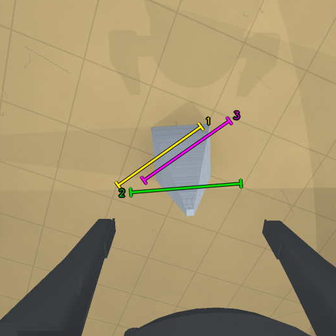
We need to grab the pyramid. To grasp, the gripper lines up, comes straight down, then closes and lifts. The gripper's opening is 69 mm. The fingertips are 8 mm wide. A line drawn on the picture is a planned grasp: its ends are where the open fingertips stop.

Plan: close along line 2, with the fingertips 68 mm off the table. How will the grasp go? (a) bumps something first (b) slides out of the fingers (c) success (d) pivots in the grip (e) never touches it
c
